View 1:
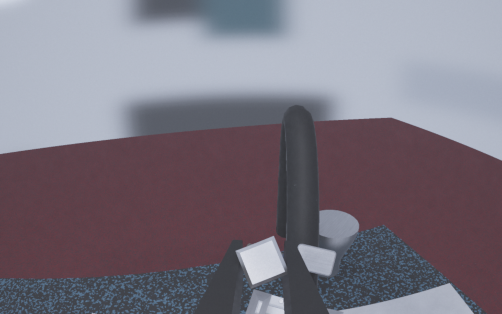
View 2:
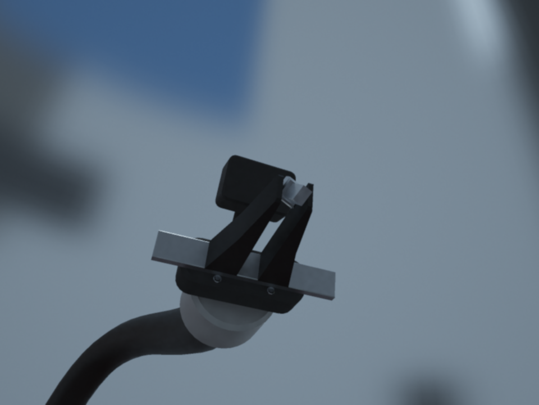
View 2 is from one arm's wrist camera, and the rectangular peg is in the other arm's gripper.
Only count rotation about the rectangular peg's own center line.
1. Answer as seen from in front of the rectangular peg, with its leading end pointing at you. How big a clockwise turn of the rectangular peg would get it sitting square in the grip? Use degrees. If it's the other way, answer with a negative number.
-23
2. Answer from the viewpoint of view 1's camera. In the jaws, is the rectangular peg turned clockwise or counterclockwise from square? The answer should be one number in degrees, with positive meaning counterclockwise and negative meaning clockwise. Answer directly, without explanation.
+23
